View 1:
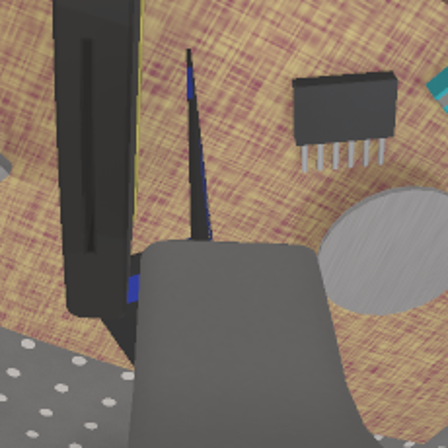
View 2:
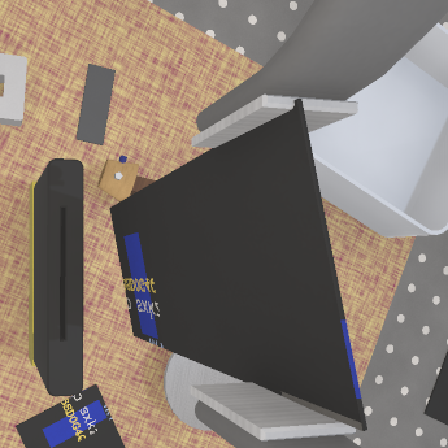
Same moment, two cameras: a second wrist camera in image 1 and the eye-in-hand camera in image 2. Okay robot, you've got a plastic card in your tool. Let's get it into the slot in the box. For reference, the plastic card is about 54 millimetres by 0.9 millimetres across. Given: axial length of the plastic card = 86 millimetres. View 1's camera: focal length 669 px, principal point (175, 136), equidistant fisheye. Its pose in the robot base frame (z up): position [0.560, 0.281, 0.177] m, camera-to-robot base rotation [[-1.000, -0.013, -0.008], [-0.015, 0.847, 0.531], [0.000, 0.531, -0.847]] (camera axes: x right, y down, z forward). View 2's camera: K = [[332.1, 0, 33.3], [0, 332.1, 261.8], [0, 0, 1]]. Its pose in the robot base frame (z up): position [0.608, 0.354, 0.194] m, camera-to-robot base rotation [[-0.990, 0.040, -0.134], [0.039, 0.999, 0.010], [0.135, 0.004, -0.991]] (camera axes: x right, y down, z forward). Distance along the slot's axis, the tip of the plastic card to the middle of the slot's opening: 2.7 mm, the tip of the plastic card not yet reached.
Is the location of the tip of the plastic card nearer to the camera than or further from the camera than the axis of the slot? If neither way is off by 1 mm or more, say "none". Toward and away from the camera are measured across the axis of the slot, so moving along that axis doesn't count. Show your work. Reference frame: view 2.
View 2: leading end at (122, 271), slot at (63, 273)
View 1: leading end at (202, 167), slot at (88, 158)
Let g be the gap along the axis, d the offset away from view 2's camera, and s the offset downward in view 2
s ≈ -3.6 mm
In view 2 it looks 23.9 mm out along the axis: 0.23 g + 0.97 d + 0.06 s = 23.9
In view 1 it looks -2.7 mm out along the axis: 0.57 g - 0.05 d + 0.82 s = -2.7
Solving: g = 2.6 mm, d = 24.3 mm
Answer: Further
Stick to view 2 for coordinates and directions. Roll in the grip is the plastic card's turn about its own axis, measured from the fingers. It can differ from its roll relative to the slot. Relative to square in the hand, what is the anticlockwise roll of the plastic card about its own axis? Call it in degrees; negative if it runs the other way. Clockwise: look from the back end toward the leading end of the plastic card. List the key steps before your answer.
Across its leading end, its midline runs from (111, 211) to (133, 332)
Square in the fingers, that would run from (121, 210) to (123, 333)
So it's rolled about 10° anticlockwise
Answer: 10
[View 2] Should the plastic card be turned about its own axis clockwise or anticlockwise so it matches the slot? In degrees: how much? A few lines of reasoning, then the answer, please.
Across its leading end, its midline runs from (111, 211) to (133, 332)
Matched to the slot, that would run from (121, 210) to (123, 333)
So it's rolled about 10° anticlockwise
Answer: Clockwise, 10°
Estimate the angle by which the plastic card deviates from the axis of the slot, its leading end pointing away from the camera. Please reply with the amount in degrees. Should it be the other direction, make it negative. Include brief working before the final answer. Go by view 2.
If it were straight, the plastic card would be seen about 23° from end-on
It's seen about 22° from end-on
Its back end leans 23 - 22 = 1° nearer to the camera, so its leading end points further from the camera
Answer: 1
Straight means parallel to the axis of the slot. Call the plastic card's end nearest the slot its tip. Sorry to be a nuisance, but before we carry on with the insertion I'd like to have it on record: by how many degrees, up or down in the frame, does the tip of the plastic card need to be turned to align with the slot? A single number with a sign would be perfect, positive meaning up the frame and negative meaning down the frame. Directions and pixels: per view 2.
+3°
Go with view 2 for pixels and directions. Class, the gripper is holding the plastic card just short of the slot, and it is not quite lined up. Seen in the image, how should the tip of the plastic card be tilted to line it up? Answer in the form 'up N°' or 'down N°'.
up 3°
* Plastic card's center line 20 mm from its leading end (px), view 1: (205, 225)
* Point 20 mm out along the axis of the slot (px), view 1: (76, 217)
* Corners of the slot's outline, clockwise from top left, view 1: (82, 43), (91, 44), (93, 252), (86, 251)
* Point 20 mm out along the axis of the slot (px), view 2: (76, 275)
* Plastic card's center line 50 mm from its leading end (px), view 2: (195, 268)
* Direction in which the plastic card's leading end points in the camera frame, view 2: [-0.13, 0.04, 0.99]
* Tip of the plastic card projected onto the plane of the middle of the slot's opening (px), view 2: (119, 271)
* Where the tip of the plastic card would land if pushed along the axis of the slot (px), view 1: (202, 160)
